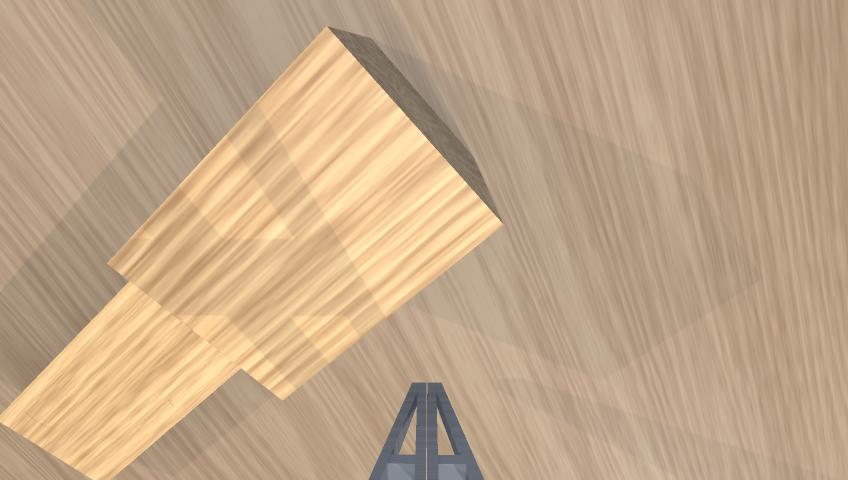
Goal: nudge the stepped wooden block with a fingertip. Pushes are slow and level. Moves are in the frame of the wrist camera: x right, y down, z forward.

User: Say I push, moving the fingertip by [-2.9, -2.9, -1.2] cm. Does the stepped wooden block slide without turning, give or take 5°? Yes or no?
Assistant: Yes
